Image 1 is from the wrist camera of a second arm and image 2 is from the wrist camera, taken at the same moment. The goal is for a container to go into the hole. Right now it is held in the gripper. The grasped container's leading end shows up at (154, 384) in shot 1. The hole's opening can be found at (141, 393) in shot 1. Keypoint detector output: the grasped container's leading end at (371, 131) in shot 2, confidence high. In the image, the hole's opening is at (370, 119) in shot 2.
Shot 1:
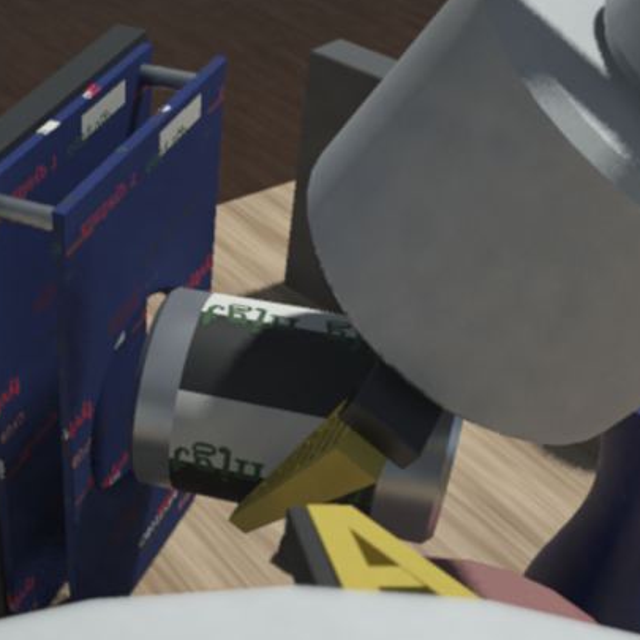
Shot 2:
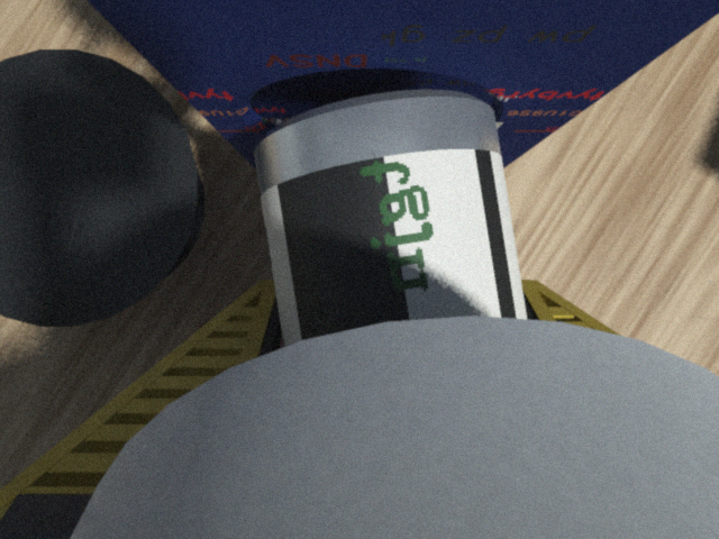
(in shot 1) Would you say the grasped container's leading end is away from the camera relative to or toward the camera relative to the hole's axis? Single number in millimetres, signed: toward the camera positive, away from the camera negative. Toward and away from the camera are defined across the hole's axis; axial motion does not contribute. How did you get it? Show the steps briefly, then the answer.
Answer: Shot 1: leading end at (154, 384), hole at (141, 393)
Shot 2: leading end at (371, 131), hole at (370, 119)
Let g be the gap along the axis, d the offset away from shot 1's camera, and s the offset downward in shot 1
s ≈ -3.4 mm
In shot 1 it looks 2.7 mm out along the axis: 0.94 g + 0.34 d = 2.7
In shot 2 it looks 0.3 mm across the axis (right is positive): 0.74 d - 0.67 s = 0.3
Solving: g = 3.8 mm, d = -2.7 mm
Answer: 2.7

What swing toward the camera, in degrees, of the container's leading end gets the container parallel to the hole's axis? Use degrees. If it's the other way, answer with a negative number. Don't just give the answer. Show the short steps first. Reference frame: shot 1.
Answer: If it were straight, the container would be seen about 71° from end-on
It's seen about 78° from end-on
Its tail end leans 78 - 71 = 7° away from the camera, so its leading end points toward the camera
Answer: -7

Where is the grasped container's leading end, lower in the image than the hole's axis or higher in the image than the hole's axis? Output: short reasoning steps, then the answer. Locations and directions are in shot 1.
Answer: Leading end at (154, 384), hole at (141, 393)
Gap along the axis ≈ 3.8 mm
Pushed straight in, it lands at (141, 380)
Its miss has a component of 13.0 px up in the image
Scale that way ≈ 3.86 px/mm
Offset = 13.0 / 3.86 = 3.4 mm
Answer: Higher

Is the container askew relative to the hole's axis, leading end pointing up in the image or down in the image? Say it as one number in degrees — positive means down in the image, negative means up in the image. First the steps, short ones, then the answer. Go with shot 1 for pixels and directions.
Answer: Leading end at (154, 384)
50 mm back along its center line: (351, 423)
If it were straight, that would be at (343, 441)
The difference has a component of 20.1 px up in the image
At about 4.15 px/mm, that's 20.1 / 4.15 = 4.8 mm
Its tail end leans asin(4.8 / 50) = 6° that way, so its leading end points down in the image
Answer: 6
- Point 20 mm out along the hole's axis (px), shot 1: (211, 415)
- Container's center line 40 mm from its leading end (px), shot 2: (401, 315)
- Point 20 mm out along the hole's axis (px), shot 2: (370, 209)
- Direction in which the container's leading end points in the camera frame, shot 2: [-0.16, -0.99, 0.00]
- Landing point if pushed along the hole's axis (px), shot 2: (371, 113)

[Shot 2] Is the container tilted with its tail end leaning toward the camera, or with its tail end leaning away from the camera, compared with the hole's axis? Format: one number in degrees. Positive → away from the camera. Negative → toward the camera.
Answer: 1

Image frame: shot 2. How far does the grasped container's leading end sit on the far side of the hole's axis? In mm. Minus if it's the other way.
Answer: -4.3

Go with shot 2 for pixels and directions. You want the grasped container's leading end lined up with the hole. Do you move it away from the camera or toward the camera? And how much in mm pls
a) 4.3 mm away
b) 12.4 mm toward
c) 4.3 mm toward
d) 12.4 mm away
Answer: a

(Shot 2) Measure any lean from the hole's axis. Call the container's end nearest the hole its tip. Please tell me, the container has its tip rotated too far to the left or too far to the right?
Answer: Too far to the left.
